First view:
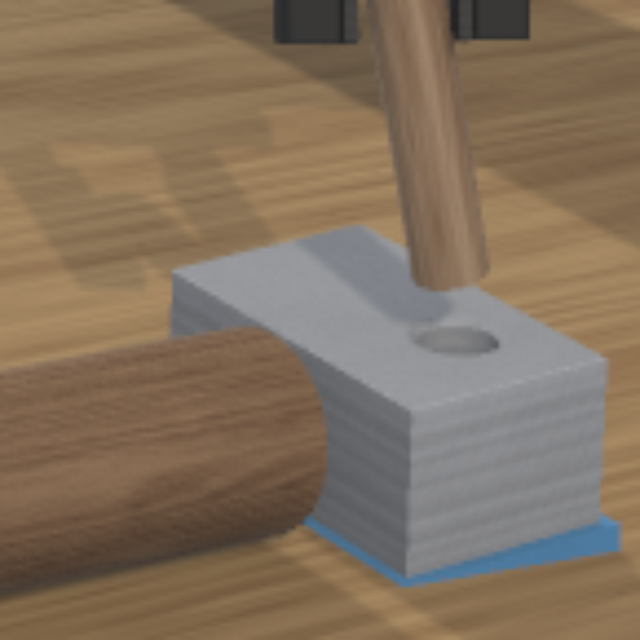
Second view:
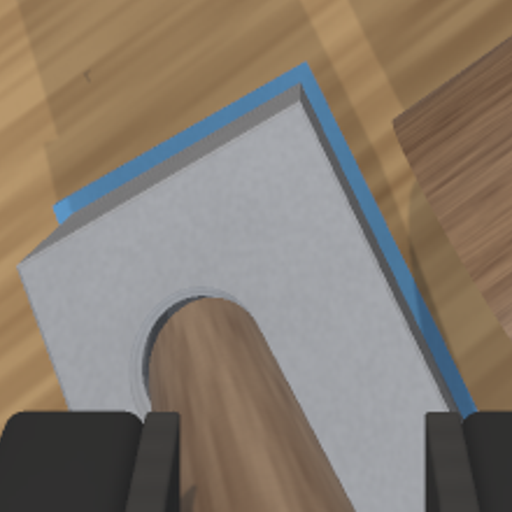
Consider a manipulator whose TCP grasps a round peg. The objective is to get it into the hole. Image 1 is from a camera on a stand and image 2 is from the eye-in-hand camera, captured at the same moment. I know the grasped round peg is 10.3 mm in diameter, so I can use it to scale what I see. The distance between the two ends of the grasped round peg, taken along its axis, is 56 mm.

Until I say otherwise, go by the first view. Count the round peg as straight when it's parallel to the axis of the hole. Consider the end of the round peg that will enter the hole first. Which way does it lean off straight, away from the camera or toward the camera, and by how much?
Away from the camera, 5°
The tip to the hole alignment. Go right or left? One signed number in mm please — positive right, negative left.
1
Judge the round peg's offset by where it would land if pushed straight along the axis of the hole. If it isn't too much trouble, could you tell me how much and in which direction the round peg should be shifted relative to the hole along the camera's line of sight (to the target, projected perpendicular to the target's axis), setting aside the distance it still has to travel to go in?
4 mm away from the camera
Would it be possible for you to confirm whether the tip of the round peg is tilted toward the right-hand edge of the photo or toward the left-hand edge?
It is tilted toward the right-hand edge.
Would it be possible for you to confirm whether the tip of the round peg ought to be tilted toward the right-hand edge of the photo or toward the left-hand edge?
It ought to be tilted toward the left-hand edge.
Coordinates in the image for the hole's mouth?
(458, 335)
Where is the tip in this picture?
(450, 272)
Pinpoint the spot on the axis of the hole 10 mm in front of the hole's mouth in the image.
(460, 265)
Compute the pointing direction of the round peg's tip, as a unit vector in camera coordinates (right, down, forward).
[0.17, 0.91, 0.39]
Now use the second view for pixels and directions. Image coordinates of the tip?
(208, 368)
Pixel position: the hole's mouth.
(198, 367)
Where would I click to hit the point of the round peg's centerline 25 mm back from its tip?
(246, 495)
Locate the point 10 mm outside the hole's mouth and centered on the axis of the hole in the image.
(185, 411)
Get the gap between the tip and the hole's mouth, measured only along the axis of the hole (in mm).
10 mm
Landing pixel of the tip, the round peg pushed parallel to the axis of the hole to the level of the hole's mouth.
(219, 327)
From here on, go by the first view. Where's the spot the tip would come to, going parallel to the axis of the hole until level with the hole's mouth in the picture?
(447, 345)
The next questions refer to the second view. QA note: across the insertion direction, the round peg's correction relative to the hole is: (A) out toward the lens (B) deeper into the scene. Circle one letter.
B
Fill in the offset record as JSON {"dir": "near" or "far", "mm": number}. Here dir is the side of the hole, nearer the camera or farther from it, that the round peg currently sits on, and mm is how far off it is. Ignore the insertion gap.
{"dir": "near", "mm": 4}
